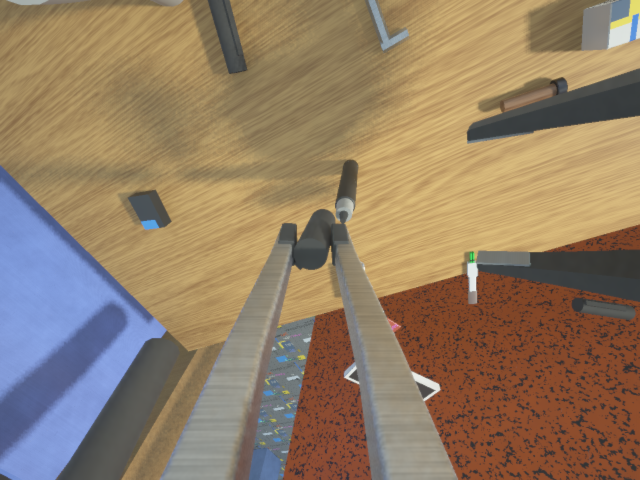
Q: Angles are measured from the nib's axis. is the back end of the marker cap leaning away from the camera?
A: no

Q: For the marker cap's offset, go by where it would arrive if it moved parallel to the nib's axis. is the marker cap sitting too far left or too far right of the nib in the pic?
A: too far left

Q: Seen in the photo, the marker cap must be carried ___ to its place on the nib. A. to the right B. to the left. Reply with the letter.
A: A

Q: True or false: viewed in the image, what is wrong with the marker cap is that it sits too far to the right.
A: False
